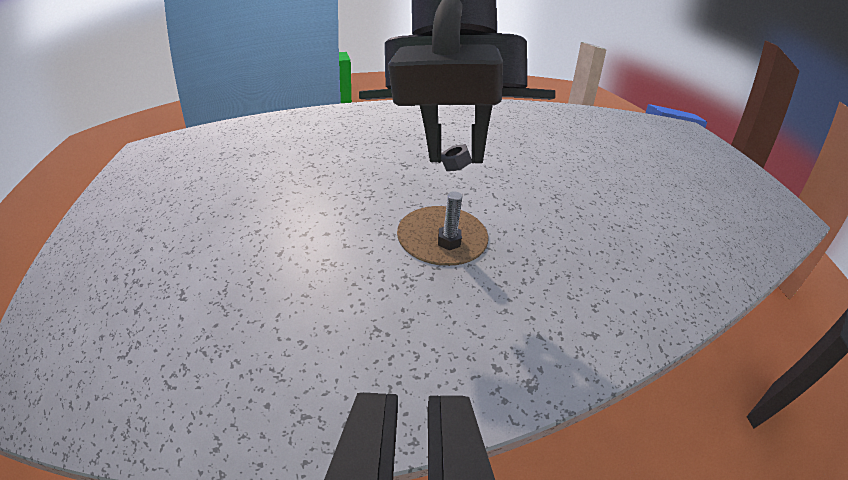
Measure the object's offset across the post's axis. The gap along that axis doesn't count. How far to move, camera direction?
5.2 mm away from the camera.
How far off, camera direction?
5.2 mm too close to the camera.
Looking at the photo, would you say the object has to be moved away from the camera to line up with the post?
Yes
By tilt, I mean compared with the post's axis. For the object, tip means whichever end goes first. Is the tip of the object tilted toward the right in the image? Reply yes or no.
yes
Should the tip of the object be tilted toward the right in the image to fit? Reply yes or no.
no
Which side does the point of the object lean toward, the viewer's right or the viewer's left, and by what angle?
The viewer's right, 27°
